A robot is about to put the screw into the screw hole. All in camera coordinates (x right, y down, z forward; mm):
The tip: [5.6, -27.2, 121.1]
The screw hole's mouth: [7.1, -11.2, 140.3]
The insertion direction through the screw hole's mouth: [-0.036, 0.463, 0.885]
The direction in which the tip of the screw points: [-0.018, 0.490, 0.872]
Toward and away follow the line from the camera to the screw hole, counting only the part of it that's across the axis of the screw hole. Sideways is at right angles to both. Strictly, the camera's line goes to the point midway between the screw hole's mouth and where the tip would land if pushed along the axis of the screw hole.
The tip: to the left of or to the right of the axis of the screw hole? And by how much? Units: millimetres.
left, 3.0 mm

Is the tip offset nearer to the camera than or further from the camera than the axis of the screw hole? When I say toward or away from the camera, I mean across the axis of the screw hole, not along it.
further

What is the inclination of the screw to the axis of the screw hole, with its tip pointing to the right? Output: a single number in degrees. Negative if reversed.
1

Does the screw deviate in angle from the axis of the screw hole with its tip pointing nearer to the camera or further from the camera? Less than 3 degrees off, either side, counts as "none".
none
